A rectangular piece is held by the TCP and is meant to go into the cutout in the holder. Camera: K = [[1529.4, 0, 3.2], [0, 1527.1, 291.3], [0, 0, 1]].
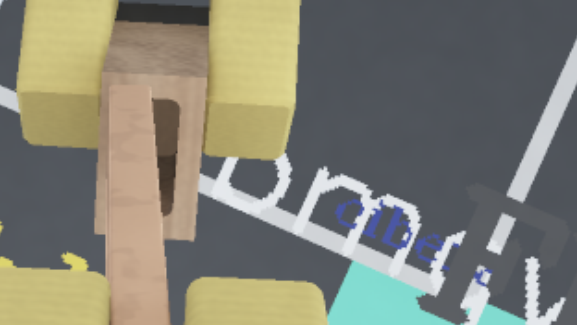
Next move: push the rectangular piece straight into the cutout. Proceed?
Not yet. Swing the rectangular piece's rear end 4° left, pivoting on its tip. Move the rectangular piece 2.3 mm right and 2.6 mm to the far side. Then push it straight in.
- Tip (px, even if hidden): (127, 136)
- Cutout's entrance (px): (149, 157)
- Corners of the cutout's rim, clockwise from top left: (125, 96), (180, 99), (172, 217), (118, 213)
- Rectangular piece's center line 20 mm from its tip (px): (131, 220)
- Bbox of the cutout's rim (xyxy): [118, 96, 180, 217]
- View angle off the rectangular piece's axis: 20°
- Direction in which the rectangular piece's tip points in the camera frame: [0.06, -0.43, 0.90]
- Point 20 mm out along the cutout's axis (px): (138, 238)
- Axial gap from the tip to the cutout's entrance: 2.1 mm
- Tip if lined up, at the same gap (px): (148, 165)
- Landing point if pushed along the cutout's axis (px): (129, 129)
